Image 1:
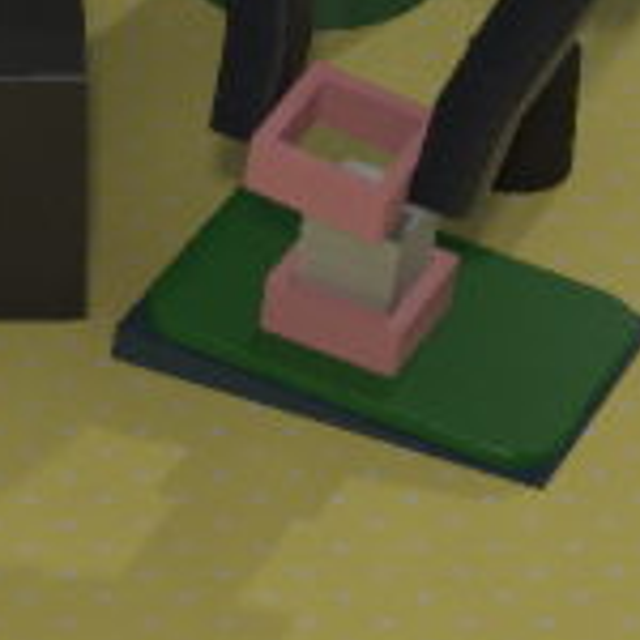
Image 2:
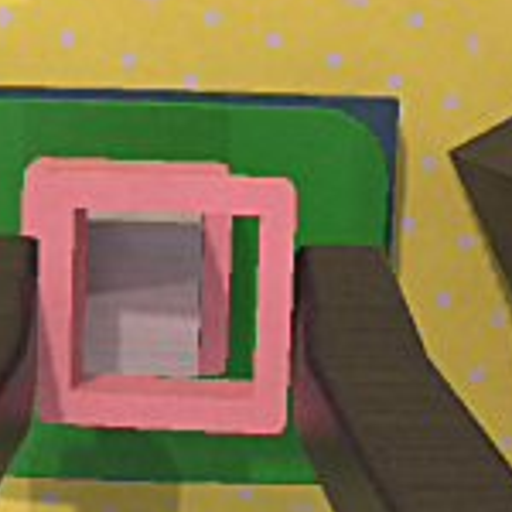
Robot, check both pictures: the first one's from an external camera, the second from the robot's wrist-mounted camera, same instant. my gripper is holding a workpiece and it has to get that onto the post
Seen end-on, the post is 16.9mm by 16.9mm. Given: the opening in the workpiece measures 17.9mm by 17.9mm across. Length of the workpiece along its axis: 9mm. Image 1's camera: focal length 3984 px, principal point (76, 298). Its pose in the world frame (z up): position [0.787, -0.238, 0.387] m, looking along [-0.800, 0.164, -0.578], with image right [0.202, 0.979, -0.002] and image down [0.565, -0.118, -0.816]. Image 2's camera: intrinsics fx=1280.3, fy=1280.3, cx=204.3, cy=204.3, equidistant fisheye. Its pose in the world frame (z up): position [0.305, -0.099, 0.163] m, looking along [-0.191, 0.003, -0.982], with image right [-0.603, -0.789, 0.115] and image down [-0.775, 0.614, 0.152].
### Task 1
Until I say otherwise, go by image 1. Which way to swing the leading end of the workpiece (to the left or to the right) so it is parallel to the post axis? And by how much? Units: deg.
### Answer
Right, 3°
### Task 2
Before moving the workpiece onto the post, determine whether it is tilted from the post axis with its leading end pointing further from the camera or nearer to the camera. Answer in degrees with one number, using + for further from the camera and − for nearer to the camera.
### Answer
6
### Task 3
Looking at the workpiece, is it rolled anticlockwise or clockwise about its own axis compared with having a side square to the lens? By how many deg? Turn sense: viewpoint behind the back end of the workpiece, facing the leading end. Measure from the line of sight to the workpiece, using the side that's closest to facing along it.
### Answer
Clockwise, 18°
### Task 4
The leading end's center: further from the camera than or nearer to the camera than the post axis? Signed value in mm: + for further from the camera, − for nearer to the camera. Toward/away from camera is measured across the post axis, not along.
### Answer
0.0
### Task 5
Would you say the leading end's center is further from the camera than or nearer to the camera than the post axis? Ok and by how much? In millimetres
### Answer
0.0 mm
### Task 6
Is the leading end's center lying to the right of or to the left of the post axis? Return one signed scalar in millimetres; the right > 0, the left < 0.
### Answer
-5.6
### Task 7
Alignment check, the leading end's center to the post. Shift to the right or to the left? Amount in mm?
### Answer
Right, 5.6 mm
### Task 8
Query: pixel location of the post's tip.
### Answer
(373, 200)
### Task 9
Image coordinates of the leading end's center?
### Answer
(341, 173)
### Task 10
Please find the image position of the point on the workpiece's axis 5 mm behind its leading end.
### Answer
(346, 150)
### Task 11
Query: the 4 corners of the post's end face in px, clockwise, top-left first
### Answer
(347, 157), (442, 191), (399, 244), (303, 209)
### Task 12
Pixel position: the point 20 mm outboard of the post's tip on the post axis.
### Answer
(389, 98)
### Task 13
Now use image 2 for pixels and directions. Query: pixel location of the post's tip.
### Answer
(120, 298)
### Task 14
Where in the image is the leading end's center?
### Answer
(171, 292)
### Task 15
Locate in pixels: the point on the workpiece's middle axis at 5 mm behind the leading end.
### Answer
(167, 298)
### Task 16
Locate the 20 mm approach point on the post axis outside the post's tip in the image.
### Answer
(112, 347)
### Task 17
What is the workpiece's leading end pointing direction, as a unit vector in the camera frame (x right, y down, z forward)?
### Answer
[0.05, -0.06, 1.00]
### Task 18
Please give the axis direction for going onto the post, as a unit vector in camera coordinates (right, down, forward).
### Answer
[-0.02, -0.15, 0.99]
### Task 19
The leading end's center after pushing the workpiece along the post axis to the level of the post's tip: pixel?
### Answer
(171, 283)
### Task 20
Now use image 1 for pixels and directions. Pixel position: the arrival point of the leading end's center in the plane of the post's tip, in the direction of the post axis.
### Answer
(338, 195)
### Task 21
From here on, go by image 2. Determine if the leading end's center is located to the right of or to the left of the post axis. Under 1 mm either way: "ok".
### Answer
Right
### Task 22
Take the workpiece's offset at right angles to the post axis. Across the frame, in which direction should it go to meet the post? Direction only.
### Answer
left
